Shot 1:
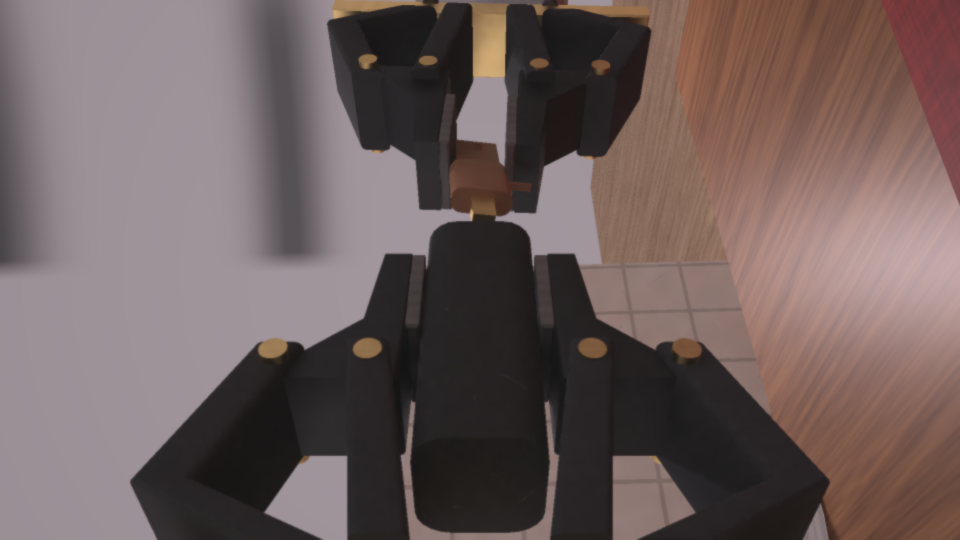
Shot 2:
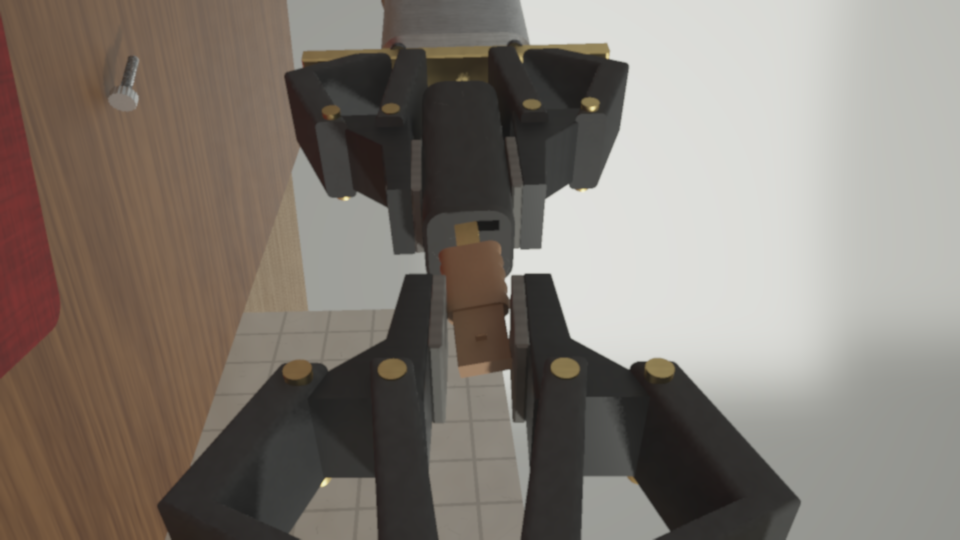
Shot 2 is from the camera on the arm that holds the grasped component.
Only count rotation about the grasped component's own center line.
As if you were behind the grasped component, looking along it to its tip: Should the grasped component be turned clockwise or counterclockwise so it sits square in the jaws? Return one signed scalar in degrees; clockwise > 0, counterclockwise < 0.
7
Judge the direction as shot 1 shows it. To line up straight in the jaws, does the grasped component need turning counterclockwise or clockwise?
counterclockwise
